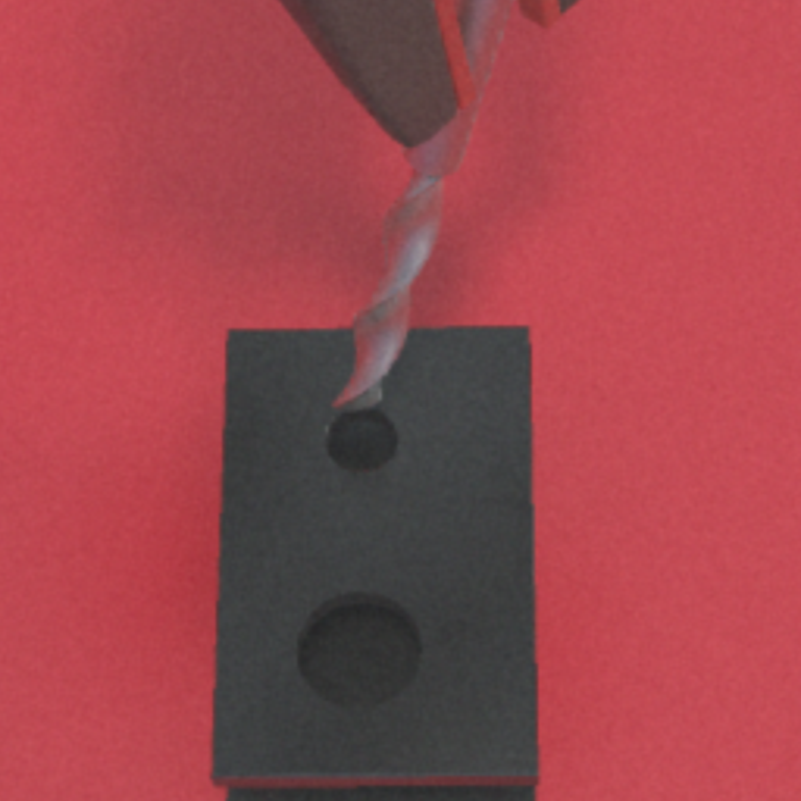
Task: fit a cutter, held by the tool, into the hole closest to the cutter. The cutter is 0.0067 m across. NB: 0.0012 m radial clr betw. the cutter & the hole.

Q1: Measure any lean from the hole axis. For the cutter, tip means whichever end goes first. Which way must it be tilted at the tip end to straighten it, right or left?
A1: right
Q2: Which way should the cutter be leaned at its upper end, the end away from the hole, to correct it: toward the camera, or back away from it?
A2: Toward the camera
